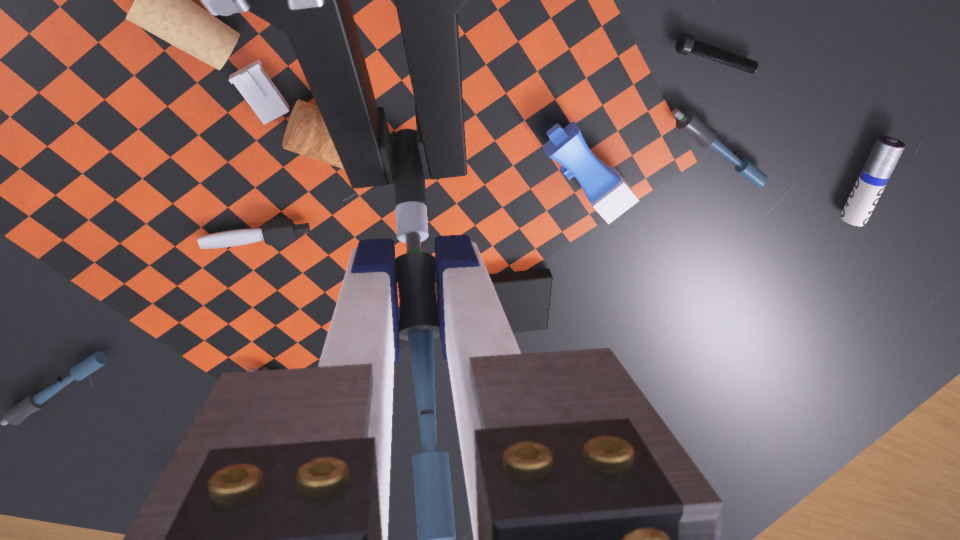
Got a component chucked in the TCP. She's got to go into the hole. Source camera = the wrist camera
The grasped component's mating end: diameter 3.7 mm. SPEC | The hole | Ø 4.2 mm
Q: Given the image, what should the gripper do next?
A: Tilt the component's rear end 7° farther from the camera, pivoting on its tip. Shift the component 2.7 mm farther from the camera. Then slide it straight in.
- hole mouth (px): [412, 238]
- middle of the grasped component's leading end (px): [412, 235]
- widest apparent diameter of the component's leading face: 15 px
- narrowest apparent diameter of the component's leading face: 7 px
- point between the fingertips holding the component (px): [416, 281]
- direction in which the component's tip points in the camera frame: [-0.11, -0.90, 0.43]
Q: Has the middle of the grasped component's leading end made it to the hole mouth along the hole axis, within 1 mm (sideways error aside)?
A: yes
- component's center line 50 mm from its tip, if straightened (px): [423, 437]
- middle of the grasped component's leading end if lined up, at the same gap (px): [412, 239]
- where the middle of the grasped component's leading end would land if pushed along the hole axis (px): [412, 234]
